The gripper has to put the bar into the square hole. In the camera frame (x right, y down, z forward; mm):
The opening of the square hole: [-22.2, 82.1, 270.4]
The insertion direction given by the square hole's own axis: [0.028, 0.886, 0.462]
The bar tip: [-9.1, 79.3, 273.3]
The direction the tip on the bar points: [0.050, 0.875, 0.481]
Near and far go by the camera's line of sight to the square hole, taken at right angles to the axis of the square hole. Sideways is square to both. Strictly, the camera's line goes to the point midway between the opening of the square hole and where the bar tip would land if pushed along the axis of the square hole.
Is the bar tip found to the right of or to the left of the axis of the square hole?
right
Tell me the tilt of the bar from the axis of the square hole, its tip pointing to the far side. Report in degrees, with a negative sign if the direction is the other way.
1
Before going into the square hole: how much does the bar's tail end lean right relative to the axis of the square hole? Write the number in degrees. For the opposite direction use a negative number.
-1
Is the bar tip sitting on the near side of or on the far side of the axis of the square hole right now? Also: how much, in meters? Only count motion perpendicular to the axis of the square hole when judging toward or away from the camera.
0.0025 m to the far side
